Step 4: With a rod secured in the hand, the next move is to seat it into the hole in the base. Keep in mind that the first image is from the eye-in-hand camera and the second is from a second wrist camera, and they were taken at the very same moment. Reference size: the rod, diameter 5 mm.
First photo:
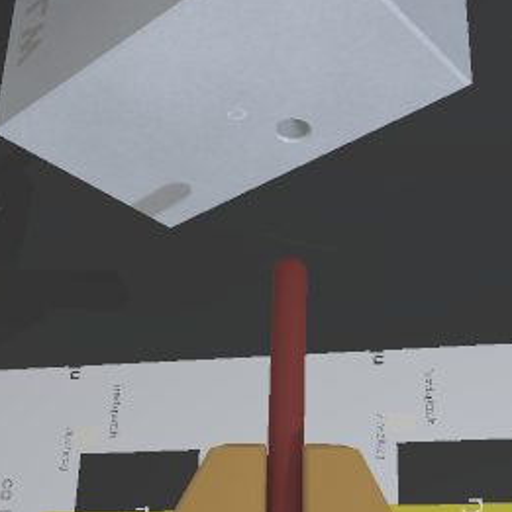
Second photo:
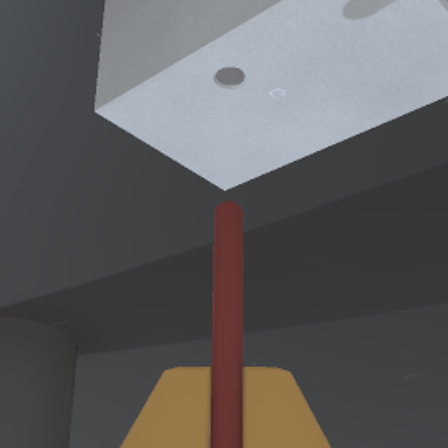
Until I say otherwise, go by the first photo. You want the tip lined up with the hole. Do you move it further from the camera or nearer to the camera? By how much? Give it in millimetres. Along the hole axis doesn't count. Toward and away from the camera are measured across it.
Further, 2.1 mm
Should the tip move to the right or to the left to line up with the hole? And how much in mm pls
Right, 0.1 mm
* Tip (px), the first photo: [290, 259]
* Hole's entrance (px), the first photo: [292, 130]
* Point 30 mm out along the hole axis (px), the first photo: [290, 297]
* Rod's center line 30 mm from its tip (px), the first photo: [285, 453]
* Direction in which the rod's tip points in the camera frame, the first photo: [0.02, -0.93, 0.38]
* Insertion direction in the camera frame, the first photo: [0.01, -0.93, 0.38]
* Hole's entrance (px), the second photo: [230, 78]
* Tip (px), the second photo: [228, 202]
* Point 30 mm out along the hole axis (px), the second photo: [227, 224]
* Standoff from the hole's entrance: 24.6 mm
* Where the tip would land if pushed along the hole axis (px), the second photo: [230, 85]
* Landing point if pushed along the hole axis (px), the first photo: [292, 122]
